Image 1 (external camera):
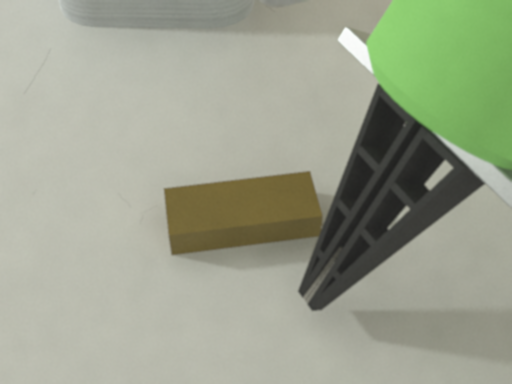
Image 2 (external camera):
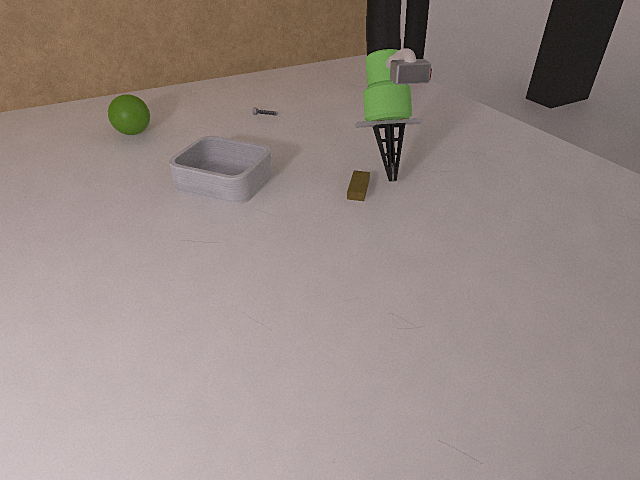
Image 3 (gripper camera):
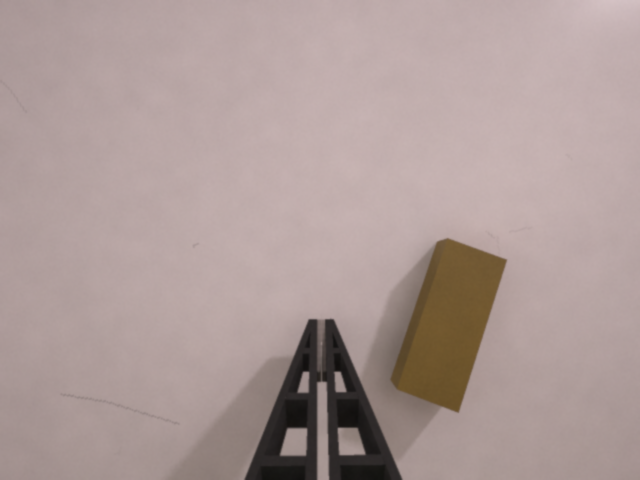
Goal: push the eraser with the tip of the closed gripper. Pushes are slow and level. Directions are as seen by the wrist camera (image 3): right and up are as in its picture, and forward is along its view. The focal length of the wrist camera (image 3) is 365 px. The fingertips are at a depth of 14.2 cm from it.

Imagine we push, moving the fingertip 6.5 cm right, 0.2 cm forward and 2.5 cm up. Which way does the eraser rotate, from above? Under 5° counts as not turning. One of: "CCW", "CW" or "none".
CW

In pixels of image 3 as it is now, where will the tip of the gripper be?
[486, 260]

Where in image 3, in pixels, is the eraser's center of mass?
[447, 321]

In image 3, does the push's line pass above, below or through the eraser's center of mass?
Above it

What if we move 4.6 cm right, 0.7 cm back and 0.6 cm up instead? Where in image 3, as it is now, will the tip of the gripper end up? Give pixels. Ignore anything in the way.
[444, 311]

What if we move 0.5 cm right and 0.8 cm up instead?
[334, 302]

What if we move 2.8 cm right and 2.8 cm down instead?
[392, 396]
